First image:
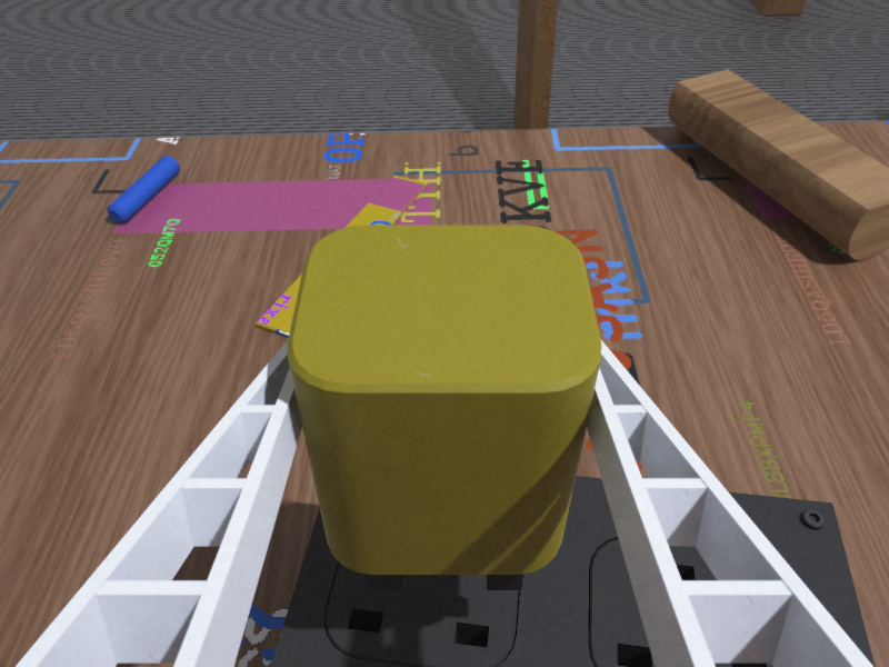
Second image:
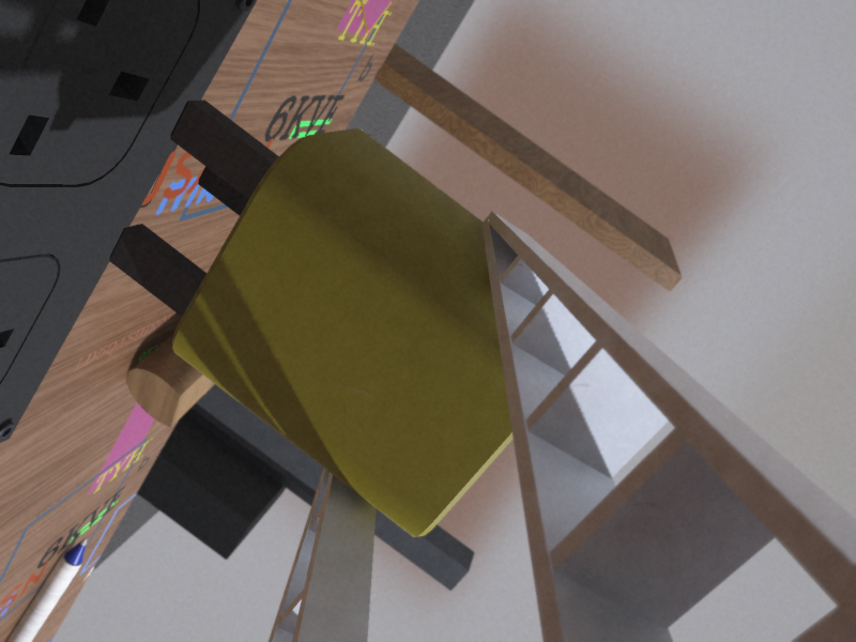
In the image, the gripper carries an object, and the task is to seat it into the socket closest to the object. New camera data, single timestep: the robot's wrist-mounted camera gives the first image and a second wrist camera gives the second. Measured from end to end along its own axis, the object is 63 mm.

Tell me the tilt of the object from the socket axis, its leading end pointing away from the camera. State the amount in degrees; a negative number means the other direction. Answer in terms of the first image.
0

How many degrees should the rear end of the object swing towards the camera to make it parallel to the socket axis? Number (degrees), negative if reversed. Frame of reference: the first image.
0

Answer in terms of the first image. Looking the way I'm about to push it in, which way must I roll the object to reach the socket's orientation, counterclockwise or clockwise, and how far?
Clockwise, 8°.

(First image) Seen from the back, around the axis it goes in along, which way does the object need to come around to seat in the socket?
Clockwise

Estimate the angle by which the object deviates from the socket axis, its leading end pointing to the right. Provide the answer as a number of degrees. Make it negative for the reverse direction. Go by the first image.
-1

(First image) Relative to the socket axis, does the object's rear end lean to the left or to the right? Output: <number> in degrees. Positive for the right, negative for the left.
+1
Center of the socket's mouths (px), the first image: (425, 584)
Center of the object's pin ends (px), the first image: (444, 536)
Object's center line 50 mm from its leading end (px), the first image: (444, 360)
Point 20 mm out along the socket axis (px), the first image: (421, 534)
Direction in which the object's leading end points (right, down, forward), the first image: [0.00, 0.71, 0.70]
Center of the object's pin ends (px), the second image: (189, 174)
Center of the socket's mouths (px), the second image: (102, 80)
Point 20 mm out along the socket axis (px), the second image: (204, 154)
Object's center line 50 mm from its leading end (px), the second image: (440, 366)
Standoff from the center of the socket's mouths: 19 mm
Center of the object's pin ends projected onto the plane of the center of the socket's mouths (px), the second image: (93, 104)
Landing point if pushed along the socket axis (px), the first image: (446, 582)

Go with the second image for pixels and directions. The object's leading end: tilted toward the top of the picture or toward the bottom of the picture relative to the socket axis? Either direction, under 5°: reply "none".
none

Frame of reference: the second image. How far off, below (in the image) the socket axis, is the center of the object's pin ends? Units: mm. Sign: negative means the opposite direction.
+4
